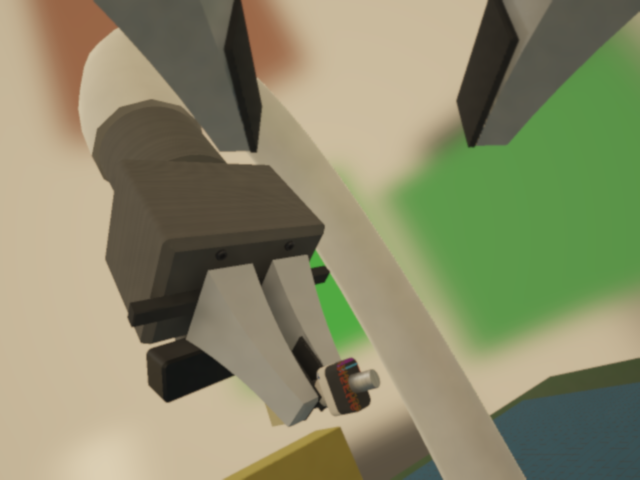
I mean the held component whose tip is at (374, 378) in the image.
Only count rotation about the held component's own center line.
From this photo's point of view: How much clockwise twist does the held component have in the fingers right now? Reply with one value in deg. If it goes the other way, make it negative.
0
